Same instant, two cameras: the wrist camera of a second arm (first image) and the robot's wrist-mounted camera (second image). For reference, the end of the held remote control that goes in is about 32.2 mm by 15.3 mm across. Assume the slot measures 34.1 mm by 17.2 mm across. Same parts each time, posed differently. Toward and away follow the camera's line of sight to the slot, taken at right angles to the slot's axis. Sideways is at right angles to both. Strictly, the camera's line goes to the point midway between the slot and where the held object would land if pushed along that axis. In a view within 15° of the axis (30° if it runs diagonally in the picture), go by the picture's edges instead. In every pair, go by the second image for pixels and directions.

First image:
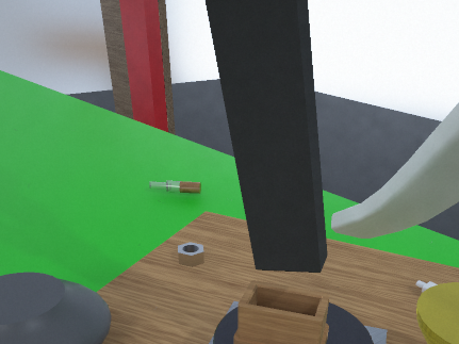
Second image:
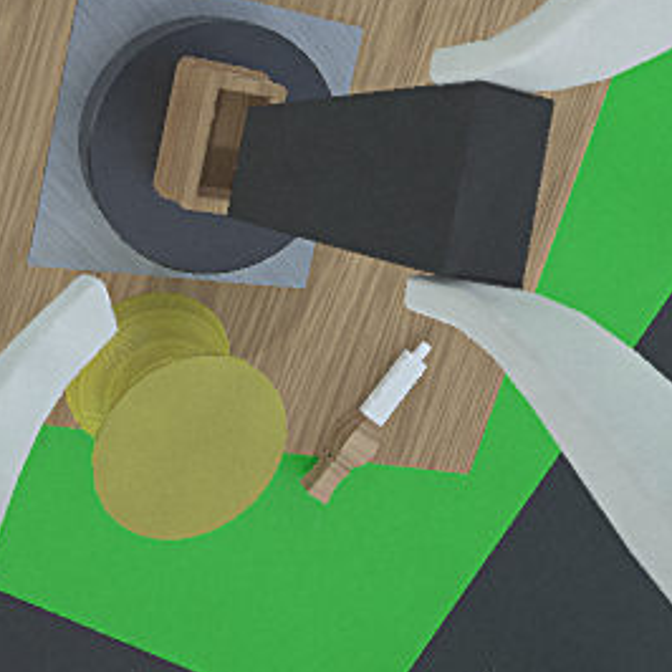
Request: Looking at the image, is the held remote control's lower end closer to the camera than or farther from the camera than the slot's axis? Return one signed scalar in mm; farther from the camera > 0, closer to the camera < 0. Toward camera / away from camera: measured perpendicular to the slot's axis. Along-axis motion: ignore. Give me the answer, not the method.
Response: +2.1
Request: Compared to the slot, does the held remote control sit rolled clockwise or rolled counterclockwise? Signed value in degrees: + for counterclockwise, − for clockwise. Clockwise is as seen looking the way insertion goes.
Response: -2.7
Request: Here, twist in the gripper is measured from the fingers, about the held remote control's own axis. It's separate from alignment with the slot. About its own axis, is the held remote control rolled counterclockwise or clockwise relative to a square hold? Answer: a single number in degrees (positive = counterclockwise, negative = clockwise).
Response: -4.7
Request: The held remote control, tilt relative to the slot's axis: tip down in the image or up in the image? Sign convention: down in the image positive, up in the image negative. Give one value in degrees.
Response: +8.2
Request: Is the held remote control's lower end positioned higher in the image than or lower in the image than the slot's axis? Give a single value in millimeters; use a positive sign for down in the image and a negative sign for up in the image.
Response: +1.0
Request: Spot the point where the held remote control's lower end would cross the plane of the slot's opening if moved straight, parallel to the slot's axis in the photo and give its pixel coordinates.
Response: (238, 153)
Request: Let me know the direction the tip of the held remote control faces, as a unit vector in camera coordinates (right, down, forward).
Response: [-0.42, -0.01, 0.91]

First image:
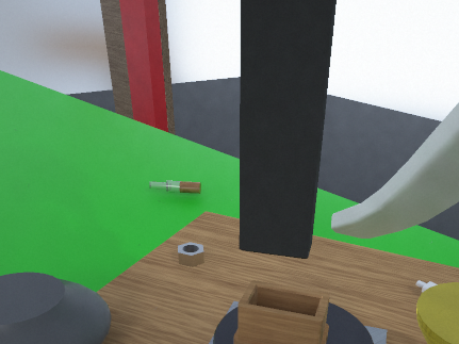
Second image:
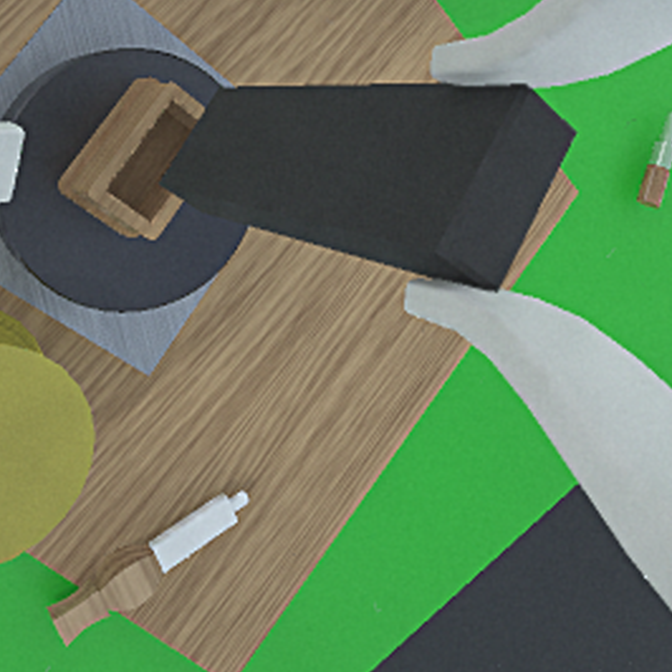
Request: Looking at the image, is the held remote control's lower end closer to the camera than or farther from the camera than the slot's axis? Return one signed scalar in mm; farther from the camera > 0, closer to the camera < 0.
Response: +3.1
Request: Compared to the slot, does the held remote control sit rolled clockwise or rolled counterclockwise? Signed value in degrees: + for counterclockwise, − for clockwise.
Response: +3.6
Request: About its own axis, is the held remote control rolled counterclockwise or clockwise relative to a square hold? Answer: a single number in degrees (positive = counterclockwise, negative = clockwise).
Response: -25.8
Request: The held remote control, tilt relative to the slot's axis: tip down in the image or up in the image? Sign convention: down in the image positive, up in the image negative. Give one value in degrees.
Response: -0.1
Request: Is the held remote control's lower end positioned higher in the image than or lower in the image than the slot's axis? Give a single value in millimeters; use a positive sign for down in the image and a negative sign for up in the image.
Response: -5.4
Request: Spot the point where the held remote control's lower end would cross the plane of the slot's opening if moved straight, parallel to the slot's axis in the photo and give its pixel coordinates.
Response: (174, 145)
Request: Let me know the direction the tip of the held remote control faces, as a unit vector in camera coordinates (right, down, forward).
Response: [-0.55, -0.06, 0.83]

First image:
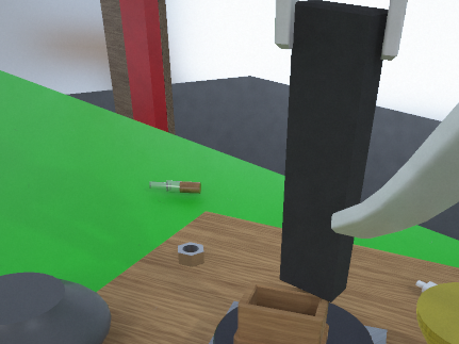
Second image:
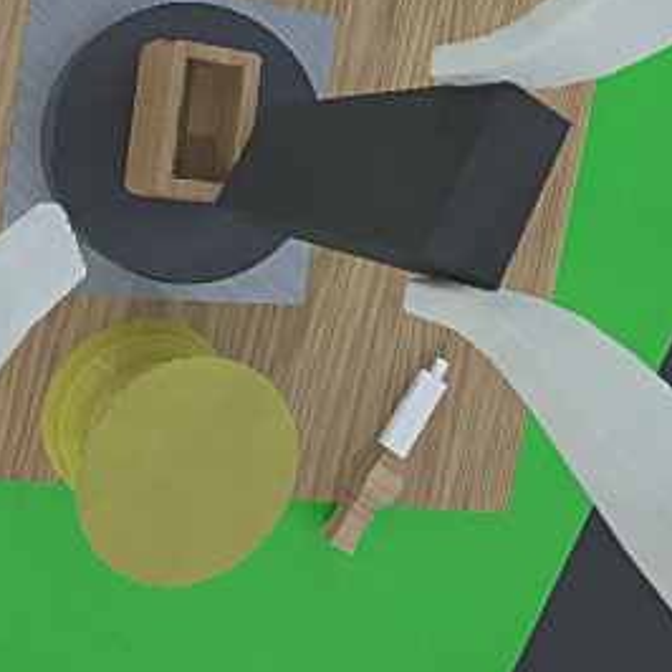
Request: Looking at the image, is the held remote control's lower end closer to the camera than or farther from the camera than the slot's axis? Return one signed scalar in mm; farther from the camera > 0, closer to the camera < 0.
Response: +15.3
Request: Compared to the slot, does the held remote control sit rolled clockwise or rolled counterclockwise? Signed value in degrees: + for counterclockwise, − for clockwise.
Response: -21.6
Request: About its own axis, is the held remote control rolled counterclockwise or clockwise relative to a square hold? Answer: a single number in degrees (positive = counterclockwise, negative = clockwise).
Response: -21.6
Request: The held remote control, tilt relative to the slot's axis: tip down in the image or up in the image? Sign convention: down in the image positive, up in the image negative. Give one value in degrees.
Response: +0.4
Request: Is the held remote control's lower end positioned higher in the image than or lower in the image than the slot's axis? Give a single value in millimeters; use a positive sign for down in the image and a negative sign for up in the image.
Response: +12.5
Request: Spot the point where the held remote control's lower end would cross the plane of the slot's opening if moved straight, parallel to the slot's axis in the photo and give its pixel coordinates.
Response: (259, 167)
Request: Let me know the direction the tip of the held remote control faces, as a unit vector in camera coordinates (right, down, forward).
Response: [-0.42, -0.01, 0.91]

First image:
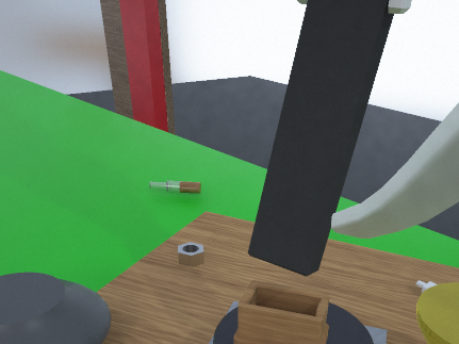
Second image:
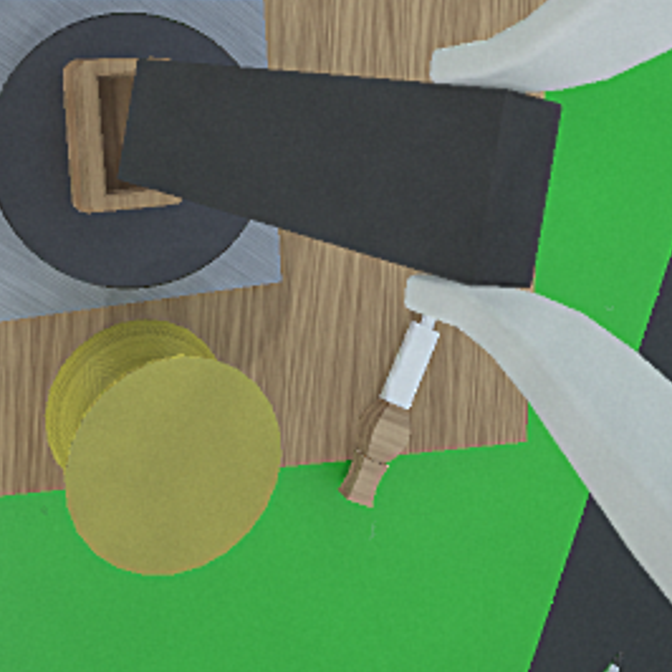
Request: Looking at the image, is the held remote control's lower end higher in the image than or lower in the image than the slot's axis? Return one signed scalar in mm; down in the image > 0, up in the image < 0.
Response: -2.8
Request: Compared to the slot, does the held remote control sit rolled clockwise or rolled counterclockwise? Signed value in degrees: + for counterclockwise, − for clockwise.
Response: -12.1
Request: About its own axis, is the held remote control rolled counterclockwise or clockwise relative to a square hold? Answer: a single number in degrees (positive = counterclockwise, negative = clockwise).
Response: -0.5
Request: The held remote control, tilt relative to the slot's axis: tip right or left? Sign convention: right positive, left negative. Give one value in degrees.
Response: -17.3
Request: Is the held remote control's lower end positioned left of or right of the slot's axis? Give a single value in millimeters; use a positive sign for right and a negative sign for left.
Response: +1.3
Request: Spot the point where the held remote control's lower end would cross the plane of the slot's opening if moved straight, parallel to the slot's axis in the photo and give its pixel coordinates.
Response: (137, 123)
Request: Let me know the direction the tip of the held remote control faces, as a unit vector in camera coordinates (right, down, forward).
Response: [-0.67, -0.12, 0.73]
